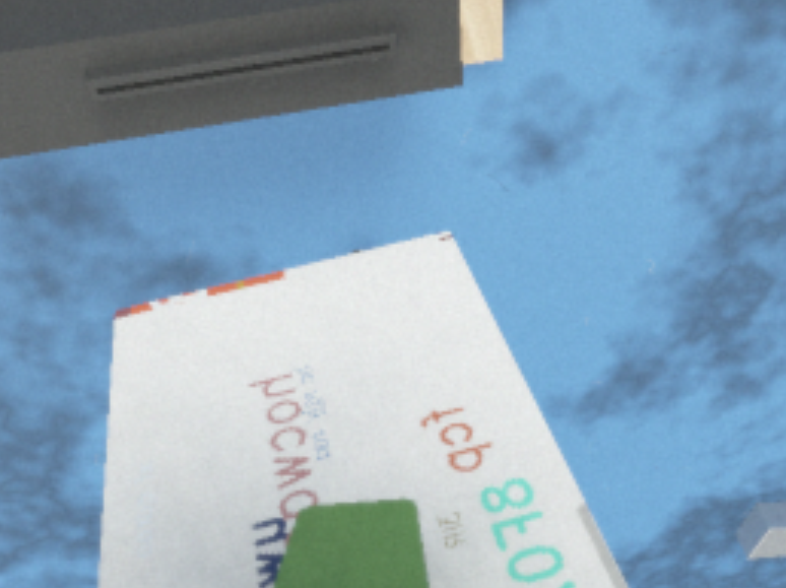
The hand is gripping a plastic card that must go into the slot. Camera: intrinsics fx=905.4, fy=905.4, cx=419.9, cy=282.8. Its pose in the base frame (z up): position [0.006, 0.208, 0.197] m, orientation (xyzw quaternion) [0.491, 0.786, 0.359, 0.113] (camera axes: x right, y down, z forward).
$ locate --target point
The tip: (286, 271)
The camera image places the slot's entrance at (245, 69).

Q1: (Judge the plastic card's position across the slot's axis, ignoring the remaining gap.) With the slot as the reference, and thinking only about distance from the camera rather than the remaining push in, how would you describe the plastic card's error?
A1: Further from the camera than the target
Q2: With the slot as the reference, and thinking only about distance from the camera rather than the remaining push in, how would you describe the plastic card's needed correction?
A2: Closer to the camera
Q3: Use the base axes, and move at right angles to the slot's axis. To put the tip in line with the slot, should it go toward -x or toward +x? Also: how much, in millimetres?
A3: 8.3 mm -x
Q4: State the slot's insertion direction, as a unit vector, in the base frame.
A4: [0.00, 0.00, -1.00]
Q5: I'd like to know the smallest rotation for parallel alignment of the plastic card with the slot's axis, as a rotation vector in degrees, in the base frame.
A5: [-1, 9, 0]
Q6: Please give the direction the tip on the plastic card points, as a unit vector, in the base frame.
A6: [0.15, 0.02, -0.99]
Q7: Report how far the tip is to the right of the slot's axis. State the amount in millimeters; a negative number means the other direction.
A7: 4.0
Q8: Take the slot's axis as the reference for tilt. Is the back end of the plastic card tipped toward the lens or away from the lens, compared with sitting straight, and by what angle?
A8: Toward the lens, 8°
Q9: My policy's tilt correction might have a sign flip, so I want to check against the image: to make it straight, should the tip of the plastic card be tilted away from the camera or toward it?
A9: The tip should be tilted toward the camera.
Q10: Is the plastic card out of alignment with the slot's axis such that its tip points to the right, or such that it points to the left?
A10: Left
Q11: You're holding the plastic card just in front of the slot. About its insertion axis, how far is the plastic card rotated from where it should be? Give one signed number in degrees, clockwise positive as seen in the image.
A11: -2°
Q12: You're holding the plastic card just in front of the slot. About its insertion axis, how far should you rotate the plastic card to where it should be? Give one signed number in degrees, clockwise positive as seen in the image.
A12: +2°
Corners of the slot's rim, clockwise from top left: (101, 88), (383, 44), (384, 50), (103, 93)
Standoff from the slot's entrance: 44.0 mm
